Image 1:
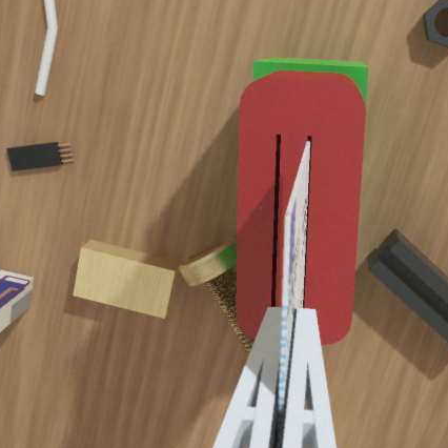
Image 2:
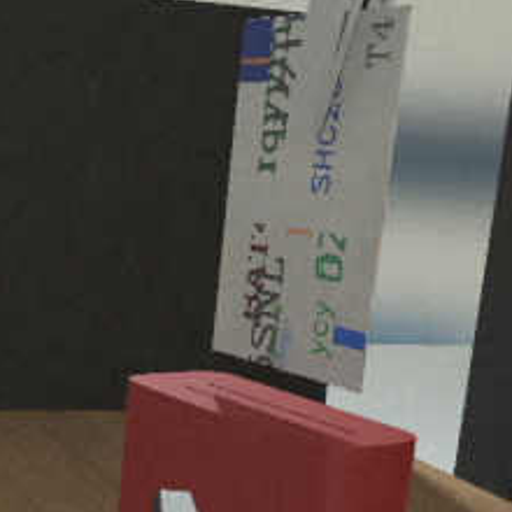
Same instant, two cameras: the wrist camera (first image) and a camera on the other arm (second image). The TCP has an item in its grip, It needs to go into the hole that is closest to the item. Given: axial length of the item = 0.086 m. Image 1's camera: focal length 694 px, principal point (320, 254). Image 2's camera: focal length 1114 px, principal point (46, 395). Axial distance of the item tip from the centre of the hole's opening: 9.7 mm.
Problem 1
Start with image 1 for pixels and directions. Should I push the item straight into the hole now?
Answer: Yes. It's lined up and straight, so push it straight in.
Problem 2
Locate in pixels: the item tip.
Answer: (304, 237)
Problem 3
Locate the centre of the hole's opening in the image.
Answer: (305, 229)
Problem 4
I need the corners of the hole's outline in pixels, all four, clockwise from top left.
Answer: (307, 139), (311, 139), (304, 312), (299, 311)
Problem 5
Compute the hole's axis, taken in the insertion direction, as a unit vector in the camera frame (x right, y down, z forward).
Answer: [0.02, -0.29, 0.96]
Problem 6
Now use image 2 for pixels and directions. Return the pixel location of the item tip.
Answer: (280, 369)
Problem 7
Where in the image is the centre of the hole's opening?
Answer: (276, 406)
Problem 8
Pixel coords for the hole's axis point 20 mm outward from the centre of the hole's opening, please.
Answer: (285, 329)
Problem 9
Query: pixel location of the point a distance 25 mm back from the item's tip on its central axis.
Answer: (292, 270)
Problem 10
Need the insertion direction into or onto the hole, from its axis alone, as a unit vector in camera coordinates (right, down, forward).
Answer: [-0.06, 0.97, 0.22]
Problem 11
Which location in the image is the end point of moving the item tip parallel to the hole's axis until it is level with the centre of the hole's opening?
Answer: (276, 406)
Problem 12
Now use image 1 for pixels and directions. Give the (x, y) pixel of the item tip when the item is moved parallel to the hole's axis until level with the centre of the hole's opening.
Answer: (305, 229)
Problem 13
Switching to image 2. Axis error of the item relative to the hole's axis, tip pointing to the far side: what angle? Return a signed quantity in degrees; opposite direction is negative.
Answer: 0.0
